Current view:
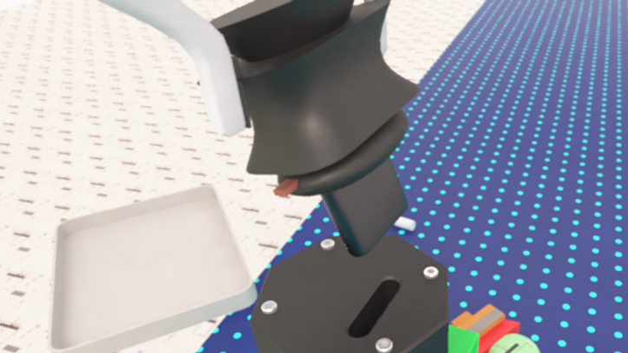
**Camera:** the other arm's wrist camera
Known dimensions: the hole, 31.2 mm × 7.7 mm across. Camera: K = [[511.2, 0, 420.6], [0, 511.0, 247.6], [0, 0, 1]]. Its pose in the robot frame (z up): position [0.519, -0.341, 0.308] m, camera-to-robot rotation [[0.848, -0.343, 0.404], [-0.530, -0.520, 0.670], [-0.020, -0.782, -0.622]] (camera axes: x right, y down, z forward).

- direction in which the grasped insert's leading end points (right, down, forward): [0.31, 0.78, 0.55]
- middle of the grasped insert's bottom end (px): (380, 229)
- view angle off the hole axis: 46°

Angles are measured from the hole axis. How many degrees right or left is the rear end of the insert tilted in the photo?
16° left.

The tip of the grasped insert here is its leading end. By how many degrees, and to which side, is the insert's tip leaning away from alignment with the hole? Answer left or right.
16 degrees, right
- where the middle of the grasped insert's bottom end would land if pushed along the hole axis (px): (386, 292)
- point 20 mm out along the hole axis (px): (370, 262)

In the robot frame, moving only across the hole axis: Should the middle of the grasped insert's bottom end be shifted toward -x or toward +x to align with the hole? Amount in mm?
-x, 6.5 mm

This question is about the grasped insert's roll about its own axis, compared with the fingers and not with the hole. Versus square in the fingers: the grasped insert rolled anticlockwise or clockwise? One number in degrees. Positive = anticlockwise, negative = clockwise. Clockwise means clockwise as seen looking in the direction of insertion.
-1

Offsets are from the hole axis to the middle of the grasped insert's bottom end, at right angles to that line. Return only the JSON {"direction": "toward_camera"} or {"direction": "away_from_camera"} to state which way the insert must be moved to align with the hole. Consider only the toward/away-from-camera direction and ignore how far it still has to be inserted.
{"direction": "toward_camera"}

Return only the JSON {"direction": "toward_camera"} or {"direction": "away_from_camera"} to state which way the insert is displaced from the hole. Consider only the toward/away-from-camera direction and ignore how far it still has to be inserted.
{"direction": "away_from_camera"}

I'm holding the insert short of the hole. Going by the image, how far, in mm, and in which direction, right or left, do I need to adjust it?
4.5 mm, left

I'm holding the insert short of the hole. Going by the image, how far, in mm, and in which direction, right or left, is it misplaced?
4.5 mm, right
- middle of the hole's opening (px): (374, 304)

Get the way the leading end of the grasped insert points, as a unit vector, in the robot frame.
[0.21, -0.20, -0.96]

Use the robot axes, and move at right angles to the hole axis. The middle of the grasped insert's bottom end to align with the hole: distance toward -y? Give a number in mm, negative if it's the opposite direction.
3.3

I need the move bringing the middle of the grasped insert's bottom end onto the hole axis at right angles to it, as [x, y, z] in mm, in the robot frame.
[-6.5, -3.3, 0.0]
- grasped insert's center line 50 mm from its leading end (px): (318, 85)

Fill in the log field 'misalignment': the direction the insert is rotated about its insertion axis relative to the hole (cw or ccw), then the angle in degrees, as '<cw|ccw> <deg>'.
cw 7

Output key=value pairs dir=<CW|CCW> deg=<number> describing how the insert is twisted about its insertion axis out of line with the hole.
dir=CW deg=7
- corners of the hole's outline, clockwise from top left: (384, 275), (403, 280), (363, 338), (343, 331)

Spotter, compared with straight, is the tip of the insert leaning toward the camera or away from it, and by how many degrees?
Toward the camera, 6°

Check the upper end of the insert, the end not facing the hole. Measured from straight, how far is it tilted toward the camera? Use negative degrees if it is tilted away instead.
-6°

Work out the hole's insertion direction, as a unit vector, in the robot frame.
[0.00, 0.00, -1.00]
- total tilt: 17°
